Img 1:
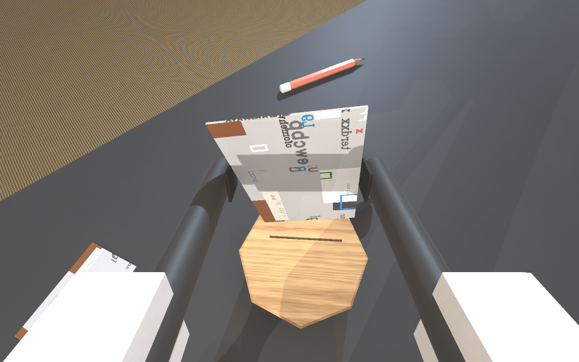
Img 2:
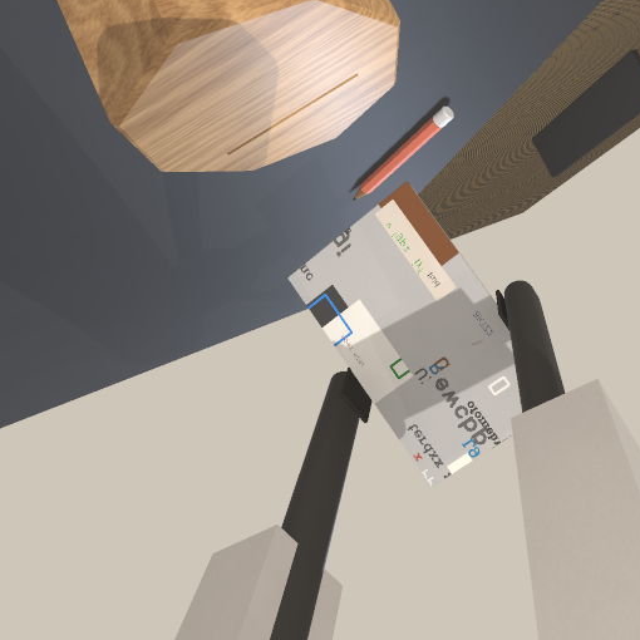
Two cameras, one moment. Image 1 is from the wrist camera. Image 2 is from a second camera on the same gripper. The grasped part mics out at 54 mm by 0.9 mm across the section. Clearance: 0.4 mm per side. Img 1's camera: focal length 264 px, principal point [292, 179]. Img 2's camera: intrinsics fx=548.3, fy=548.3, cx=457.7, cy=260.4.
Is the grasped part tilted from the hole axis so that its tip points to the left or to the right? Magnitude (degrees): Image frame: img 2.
Left, 9.2 degrees

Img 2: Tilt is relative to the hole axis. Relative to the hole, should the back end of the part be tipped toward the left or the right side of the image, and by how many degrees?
Toward the left side, 9.2 degrees

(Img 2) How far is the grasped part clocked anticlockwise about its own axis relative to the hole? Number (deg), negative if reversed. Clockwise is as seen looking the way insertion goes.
3.3

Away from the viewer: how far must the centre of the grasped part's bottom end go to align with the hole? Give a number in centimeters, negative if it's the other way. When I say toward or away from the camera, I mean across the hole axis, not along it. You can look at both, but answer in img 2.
0.1

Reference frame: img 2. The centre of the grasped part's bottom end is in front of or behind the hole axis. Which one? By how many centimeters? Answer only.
In front, 0.1 cm

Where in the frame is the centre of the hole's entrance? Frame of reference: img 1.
[305, 238]

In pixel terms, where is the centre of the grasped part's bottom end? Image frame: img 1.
[308, 219]

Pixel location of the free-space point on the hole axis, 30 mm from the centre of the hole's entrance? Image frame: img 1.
[307, 225]

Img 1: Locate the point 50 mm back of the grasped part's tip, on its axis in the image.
[297, 174]

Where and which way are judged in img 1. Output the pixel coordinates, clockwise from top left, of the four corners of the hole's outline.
[270, 235], [341, 239], [341, 241], [270, 237]

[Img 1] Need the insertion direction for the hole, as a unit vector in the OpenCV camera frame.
[0.00, 0.48, 0.88]

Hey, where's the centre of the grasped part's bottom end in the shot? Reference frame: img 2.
[345, 230]

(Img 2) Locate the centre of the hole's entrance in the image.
[291, 115]

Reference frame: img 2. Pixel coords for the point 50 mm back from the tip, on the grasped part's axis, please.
[432, 353]

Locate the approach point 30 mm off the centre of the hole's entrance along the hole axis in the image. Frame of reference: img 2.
[327, 190]

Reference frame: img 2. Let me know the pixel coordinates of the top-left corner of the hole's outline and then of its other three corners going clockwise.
[227, 152], [354, 74], [356, 76], [230, 154]

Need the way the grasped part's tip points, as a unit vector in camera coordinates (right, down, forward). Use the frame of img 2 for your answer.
[-0.58, -0.81, 0.09]

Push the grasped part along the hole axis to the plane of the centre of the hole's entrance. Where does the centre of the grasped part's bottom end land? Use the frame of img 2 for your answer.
[289, 114]

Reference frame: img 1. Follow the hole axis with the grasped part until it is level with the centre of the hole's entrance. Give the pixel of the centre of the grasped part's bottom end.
[305, 240]
